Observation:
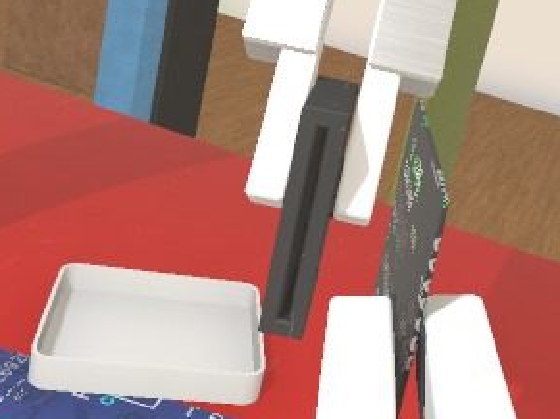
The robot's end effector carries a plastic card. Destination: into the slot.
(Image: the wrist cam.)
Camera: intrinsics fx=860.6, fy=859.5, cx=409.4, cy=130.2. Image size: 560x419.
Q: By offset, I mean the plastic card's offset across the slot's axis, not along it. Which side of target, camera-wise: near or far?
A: Near.
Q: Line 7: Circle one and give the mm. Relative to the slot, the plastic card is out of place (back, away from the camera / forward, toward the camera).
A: Forward, toward the camera, 15.6 mm
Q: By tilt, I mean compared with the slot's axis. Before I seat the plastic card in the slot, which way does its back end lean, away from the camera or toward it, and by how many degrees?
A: Toward the camera, by 2.7 degrees.
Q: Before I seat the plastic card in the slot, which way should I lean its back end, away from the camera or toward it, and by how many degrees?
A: Away from the camera, by 2.7 degrees.
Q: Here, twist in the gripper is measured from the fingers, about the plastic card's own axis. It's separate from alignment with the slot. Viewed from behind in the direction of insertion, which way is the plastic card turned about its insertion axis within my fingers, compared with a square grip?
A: Clockwise
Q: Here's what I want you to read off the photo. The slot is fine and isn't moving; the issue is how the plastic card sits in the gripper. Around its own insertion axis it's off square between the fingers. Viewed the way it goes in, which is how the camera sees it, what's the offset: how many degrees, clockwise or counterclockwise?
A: 11.3 degrees clockwise
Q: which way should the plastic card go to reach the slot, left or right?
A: left
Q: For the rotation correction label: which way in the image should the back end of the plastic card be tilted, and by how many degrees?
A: Left, 2.1°
